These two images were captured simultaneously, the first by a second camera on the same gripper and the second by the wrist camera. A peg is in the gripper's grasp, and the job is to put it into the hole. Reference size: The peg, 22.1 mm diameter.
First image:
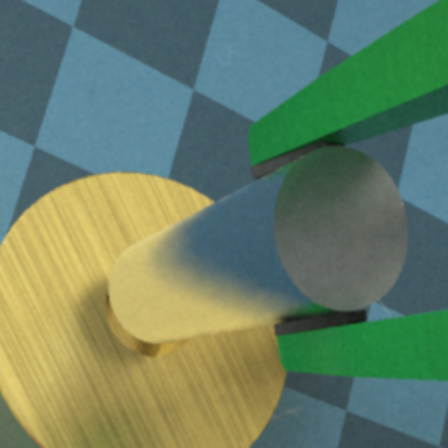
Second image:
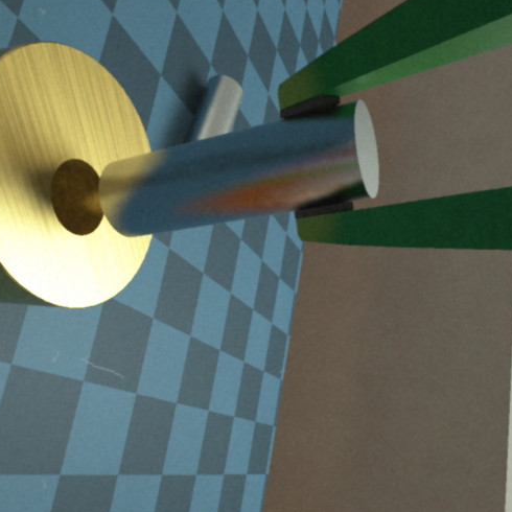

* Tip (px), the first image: x=157, y=292
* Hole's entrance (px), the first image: x=152, y=309
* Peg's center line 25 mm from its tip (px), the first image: x=205, y=275
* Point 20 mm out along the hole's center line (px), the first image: x=183, y=287
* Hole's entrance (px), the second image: x=79, y=197
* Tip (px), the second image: x=125, y=199
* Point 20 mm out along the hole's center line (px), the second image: x=135, y=195
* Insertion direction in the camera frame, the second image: [-0.91, -0.05, 0.41]
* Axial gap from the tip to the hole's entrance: 13.9 mm
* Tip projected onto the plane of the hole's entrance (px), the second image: x=88, y=201
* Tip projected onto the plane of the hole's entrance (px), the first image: x=137, y=307
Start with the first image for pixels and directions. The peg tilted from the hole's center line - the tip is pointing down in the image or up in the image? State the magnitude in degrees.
7° up
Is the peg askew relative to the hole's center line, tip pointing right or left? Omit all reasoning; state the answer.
Left
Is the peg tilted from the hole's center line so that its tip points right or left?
Left
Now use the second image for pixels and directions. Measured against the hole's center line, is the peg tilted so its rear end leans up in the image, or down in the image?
Up
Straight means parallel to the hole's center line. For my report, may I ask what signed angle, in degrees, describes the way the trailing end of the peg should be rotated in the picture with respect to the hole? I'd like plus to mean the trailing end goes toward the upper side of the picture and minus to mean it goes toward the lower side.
-8°
